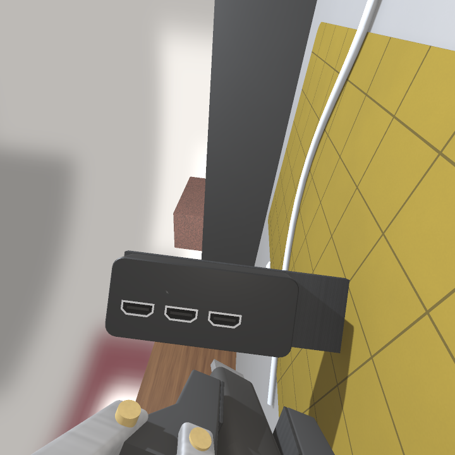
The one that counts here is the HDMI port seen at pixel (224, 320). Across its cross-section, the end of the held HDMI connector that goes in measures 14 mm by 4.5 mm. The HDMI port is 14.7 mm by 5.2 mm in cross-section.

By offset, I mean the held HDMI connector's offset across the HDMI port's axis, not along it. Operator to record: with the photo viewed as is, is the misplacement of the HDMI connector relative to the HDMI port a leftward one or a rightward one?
Rightward

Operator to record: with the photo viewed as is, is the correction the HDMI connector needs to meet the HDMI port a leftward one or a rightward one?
Leftward

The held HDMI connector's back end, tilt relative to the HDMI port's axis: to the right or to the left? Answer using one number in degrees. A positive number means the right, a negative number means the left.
+9

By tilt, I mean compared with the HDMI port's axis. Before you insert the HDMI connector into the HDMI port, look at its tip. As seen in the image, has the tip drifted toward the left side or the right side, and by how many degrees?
The left side, 9 degrees

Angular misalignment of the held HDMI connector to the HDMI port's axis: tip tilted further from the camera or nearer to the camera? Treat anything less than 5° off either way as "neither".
neither

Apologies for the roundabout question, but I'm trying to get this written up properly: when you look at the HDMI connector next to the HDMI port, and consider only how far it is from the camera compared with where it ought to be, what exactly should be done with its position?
Move it closer to the camera

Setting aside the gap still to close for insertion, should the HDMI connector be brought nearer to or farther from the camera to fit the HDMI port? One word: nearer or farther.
nearer

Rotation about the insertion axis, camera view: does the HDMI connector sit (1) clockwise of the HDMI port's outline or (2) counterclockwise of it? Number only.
1

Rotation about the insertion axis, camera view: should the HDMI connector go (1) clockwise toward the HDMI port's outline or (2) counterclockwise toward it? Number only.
2

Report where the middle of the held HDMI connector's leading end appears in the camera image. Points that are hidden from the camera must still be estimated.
(225, 371)

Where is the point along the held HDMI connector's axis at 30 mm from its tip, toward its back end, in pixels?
(241, 434)

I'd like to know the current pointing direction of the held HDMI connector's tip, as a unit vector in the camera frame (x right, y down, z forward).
[-0.16, -0.02, 0.99]

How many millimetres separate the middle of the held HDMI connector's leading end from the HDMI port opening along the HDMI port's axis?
24.6 mm

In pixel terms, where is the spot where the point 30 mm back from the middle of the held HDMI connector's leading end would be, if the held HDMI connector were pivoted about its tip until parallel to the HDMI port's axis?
(224, 433)

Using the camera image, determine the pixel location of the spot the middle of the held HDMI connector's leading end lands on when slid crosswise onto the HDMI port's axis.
(223, 343)

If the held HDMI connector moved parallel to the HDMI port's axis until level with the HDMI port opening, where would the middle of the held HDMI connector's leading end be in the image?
(226, 342)
